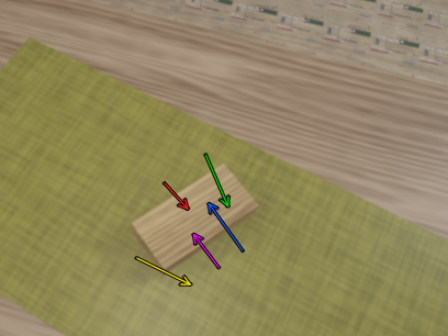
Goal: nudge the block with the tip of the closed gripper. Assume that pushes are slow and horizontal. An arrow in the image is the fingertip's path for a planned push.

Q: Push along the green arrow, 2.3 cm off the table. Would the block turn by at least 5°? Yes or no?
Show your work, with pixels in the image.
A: The push goes from (205, 154) to (227, 206).
In the image, it goes mostly down.
The center of mass is at (194, 219).
The push's line passes right of the center of mass.
Pushing down, right of the center of mass, turns it clockwise.
Answer: Yes
